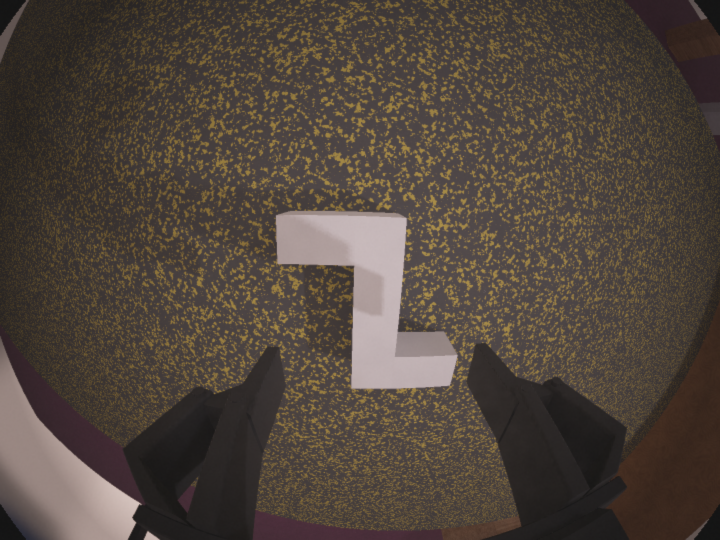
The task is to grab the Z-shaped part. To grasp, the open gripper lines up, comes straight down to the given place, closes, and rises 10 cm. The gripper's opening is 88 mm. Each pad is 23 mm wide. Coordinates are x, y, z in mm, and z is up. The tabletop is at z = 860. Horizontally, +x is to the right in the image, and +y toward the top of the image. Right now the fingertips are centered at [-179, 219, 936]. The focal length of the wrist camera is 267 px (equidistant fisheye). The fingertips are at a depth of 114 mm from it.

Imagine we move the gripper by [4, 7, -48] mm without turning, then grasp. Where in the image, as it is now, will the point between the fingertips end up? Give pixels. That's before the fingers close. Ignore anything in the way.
[380, 310]

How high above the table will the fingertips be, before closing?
28 mm

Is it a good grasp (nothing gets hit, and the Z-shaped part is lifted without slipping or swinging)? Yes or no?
Yes

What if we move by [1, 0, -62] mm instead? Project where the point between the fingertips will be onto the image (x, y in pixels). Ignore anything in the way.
[374, 311]

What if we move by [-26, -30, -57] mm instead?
[334, 353]
